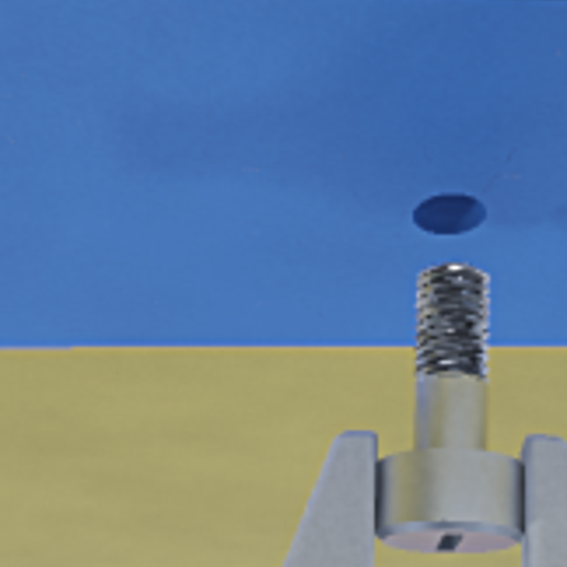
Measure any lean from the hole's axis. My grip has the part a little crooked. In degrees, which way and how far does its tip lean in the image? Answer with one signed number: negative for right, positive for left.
-4°
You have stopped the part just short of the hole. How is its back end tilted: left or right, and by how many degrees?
Left, 4°
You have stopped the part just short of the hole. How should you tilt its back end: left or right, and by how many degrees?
Right, 4°
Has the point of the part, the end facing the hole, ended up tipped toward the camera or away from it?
Toward the camera
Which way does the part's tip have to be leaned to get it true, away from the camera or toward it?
Away
